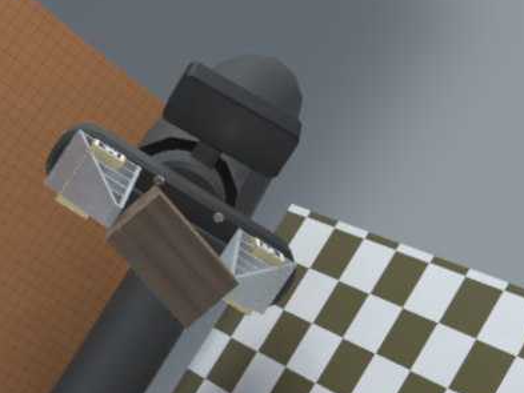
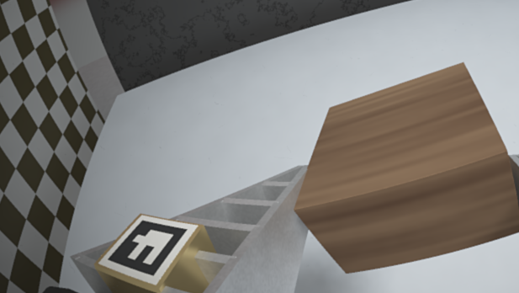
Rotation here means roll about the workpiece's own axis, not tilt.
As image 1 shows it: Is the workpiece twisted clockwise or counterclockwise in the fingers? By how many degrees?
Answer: clockwise, 17°

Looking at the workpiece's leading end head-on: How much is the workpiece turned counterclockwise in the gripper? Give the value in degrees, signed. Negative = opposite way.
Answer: -17

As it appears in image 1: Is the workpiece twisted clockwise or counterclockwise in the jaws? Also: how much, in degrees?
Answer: clockwise, 17°
